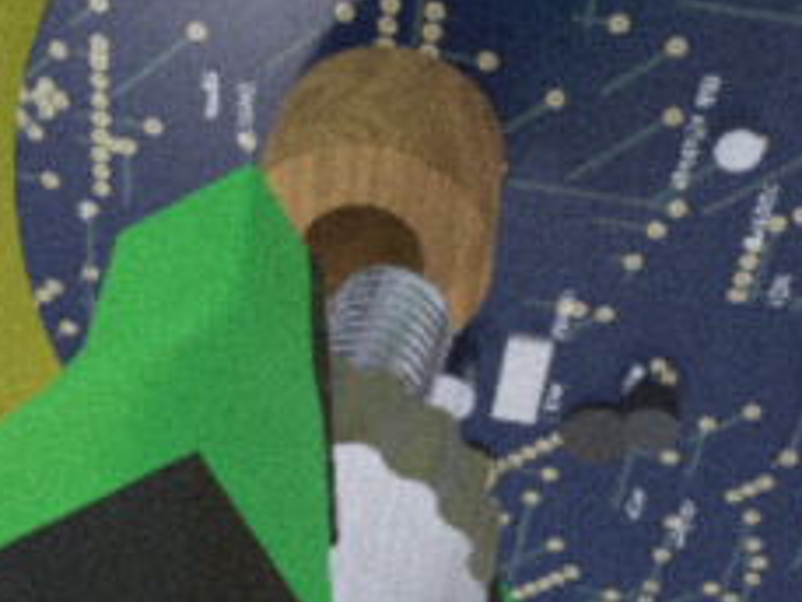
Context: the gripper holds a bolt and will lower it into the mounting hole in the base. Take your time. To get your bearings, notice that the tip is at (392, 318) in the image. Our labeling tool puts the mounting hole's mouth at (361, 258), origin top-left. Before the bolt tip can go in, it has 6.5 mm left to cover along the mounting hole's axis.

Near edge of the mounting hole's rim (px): (372, 205)
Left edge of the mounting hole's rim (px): (299, 244)
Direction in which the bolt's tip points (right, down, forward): [0.25, -0.57, 0.78]
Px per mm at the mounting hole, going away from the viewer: 10.2
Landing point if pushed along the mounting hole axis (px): (402, 270)
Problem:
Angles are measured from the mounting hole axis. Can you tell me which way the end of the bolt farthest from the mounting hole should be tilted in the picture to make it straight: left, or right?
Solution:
Right
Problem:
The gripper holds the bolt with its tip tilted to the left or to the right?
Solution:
The tip is tilted to the right.
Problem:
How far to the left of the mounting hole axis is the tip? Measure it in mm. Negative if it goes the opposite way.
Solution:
-3
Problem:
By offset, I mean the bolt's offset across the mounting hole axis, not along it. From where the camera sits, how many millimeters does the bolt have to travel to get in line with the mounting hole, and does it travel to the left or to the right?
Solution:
3 mm, to the left
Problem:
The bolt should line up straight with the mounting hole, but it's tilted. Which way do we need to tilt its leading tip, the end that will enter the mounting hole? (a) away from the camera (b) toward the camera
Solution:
b
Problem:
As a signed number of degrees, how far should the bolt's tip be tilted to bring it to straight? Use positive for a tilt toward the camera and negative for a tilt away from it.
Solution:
+3°
